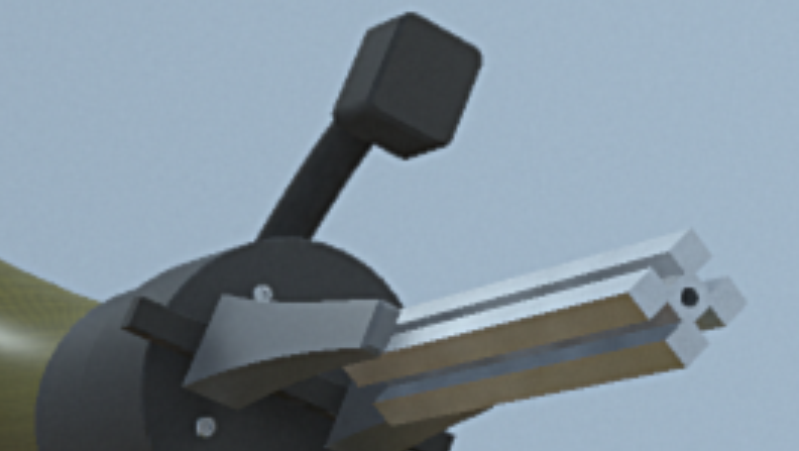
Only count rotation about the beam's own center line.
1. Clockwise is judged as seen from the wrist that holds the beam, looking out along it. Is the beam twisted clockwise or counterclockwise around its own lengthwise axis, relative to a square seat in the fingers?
counterclockwise
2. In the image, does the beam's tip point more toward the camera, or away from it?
toward
